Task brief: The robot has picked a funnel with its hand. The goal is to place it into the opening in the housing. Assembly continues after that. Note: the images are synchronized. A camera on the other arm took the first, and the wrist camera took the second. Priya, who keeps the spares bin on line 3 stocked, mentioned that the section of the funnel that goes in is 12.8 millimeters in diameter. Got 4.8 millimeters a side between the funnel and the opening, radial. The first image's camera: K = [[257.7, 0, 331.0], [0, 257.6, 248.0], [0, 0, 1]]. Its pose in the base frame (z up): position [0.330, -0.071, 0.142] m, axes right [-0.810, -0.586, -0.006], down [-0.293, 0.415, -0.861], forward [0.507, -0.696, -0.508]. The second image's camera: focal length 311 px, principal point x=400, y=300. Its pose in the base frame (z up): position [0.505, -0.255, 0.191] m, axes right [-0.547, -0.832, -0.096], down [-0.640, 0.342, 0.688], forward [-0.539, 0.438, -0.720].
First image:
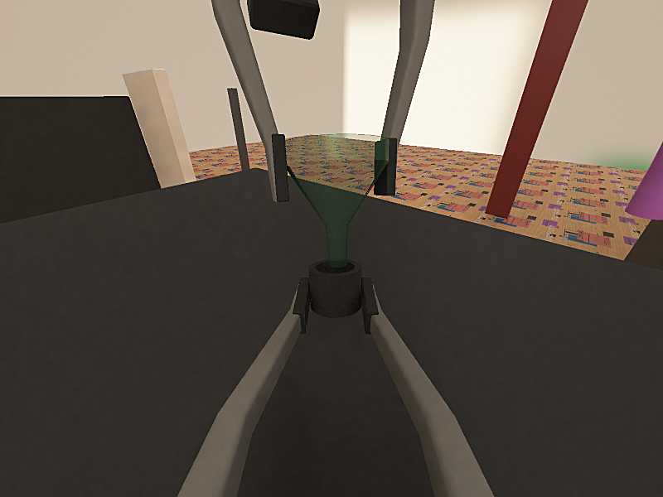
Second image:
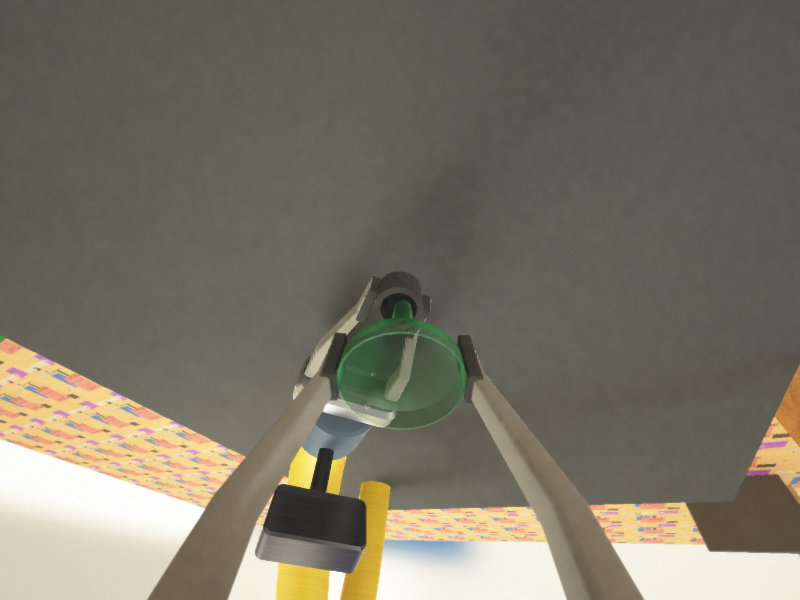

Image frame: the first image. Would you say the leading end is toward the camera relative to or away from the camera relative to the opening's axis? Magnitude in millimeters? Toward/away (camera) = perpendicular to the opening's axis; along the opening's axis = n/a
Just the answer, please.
Away, 2.4 mm
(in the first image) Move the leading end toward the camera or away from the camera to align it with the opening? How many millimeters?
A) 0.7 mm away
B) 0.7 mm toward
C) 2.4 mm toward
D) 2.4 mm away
C
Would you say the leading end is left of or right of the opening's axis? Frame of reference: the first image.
Right
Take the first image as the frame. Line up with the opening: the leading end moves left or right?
Left
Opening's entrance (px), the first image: x=334, y=266
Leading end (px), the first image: x=337, y=264
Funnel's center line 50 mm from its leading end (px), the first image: x=335, y=174
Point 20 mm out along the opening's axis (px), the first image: x=334, y=232
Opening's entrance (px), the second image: x=398, y=309
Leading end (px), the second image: x=402, y=307
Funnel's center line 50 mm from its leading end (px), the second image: x=401, y=361
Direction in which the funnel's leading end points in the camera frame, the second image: [0.02, -0.48, 0.88]
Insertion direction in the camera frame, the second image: [0.02, -0.48, 0.88]
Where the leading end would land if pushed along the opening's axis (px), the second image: x=402, y=307
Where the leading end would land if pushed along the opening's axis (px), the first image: x=337, y=265
